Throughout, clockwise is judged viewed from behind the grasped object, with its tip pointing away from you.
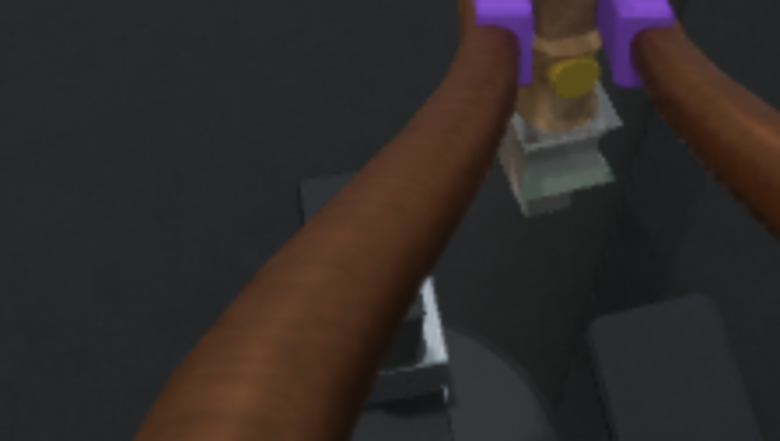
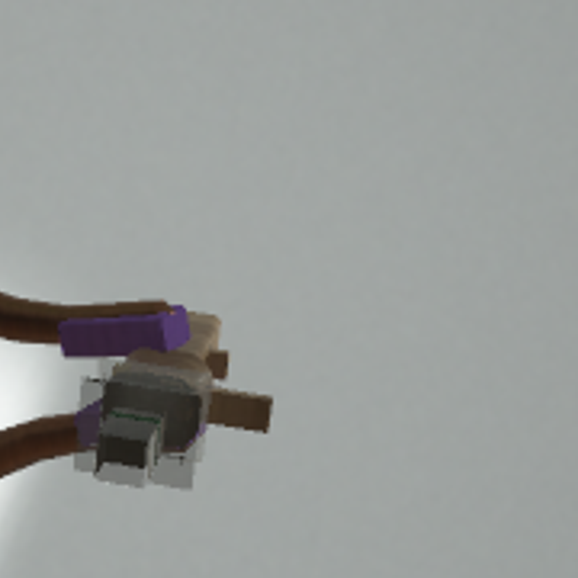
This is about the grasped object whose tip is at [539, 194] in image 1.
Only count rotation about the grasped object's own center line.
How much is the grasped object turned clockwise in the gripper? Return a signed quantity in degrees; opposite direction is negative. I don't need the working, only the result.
-16
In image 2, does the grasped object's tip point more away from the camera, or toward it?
Toward
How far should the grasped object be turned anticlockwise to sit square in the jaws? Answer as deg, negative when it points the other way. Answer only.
-16
